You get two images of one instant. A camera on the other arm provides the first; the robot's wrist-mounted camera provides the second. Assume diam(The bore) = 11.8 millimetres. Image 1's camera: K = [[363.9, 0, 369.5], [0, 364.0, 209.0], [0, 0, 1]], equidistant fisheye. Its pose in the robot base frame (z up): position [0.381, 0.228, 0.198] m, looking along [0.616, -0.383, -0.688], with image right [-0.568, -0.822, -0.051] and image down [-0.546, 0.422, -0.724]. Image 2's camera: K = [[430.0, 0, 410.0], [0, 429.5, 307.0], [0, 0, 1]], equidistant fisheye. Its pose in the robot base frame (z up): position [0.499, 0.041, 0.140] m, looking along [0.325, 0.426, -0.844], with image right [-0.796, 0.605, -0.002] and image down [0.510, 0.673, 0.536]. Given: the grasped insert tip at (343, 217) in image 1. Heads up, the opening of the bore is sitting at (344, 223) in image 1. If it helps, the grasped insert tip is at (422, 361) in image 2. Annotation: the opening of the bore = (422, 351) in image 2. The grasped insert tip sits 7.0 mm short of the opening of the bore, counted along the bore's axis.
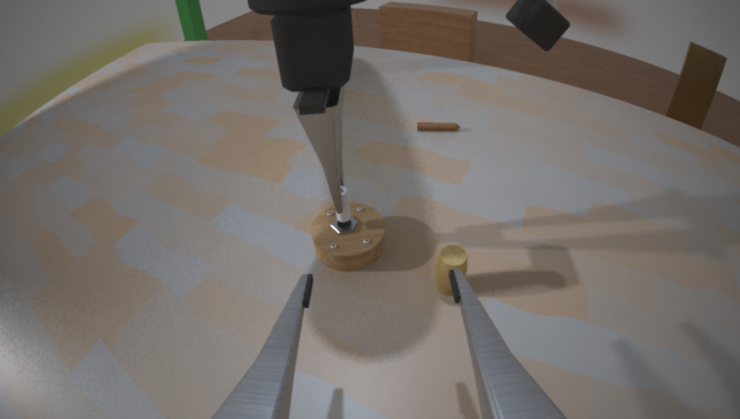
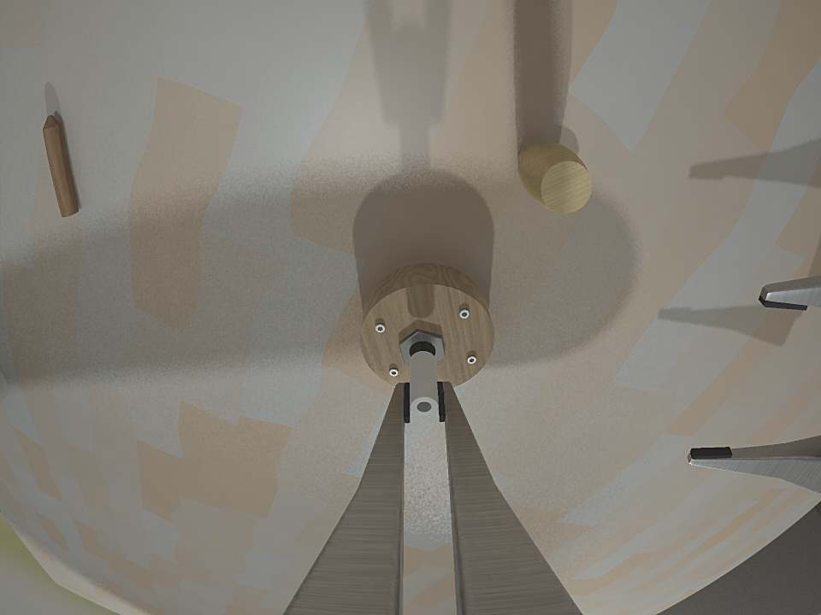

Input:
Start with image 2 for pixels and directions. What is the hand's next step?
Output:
It's lined up and straight, so push it straight in.
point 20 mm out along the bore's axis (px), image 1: (341, 205)
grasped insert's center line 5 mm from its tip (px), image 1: (343, 212)
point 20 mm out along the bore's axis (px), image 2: (423, 382)
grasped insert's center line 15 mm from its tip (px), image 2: (423, 384)
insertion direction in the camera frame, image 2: [0.00, -0.54, 0.84]
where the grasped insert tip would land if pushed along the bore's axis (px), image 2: (422, 351)
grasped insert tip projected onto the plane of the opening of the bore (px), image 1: (344, 223)
